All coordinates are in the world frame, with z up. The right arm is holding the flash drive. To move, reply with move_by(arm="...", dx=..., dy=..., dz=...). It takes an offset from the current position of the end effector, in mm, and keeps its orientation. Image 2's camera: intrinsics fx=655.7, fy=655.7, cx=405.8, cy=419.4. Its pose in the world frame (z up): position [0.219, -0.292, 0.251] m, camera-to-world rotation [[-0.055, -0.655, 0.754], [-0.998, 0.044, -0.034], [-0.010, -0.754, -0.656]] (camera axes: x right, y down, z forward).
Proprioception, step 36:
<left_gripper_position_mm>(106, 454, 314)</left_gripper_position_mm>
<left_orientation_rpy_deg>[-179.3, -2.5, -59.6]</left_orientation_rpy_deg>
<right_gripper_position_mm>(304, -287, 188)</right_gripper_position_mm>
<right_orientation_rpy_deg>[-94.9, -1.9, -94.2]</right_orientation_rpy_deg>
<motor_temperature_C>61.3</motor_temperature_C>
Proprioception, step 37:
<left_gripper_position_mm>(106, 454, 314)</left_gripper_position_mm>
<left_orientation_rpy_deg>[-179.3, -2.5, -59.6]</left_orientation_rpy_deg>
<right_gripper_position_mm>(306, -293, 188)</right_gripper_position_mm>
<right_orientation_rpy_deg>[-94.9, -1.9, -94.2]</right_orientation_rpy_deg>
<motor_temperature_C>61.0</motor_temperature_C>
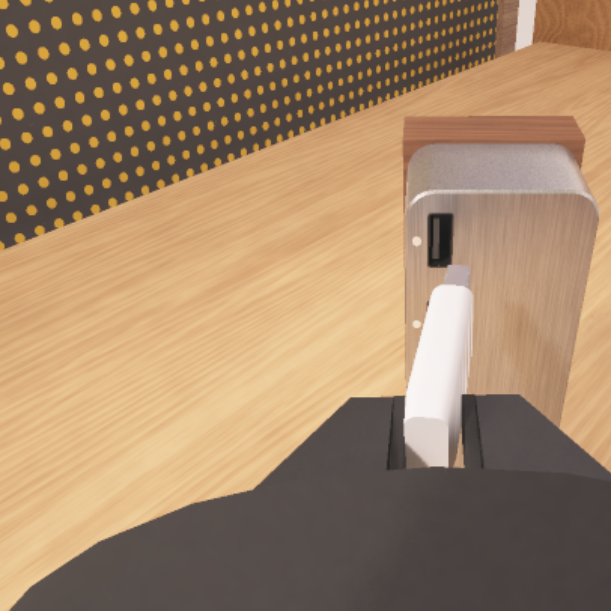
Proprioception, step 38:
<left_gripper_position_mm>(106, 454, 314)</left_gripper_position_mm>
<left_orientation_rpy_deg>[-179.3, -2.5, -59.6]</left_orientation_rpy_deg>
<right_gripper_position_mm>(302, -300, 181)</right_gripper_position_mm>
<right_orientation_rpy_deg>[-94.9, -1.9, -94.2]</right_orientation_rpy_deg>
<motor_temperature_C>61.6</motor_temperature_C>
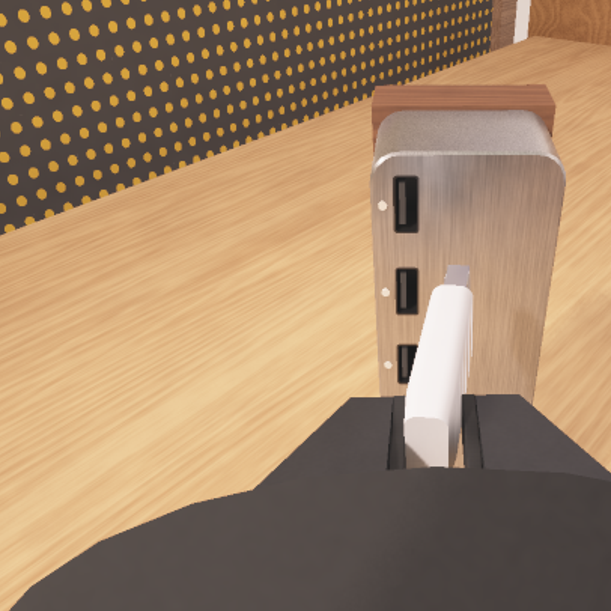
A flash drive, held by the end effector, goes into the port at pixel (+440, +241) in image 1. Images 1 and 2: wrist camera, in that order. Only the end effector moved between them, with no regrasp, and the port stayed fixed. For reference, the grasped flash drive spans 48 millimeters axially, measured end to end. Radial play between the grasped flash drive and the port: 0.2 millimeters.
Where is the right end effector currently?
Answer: (302, -300, 181)
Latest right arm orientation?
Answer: [-94.9, -1.9, -94.2]
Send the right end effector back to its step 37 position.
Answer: move_by(arm="right", dx=4, dy=7, dz=7)
